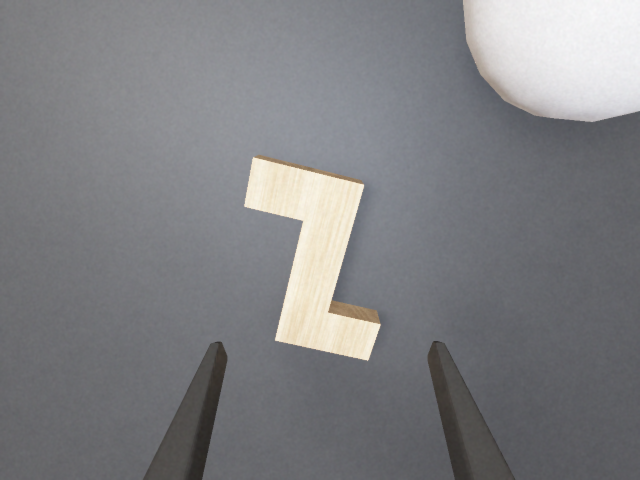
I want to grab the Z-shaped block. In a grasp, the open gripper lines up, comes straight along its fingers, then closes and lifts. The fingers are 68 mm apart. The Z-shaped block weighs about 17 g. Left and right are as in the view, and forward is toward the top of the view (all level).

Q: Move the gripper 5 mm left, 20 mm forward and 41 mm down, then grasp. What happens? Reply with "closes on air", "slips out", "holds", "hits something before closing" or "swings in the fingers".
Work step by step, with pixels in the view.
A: Open fingertips: (235, 250) and (395, 249)
Their height above the table: 5 mm
Way in: clear.
The fingers overlap it by 10 mm from their tips.
Width at the pads: 22 mm
Once gripped, the pads press on it head-on.
Weight: about 17 g
Center of mass: (316, 263)
The pads can hold that.
Answer: holds
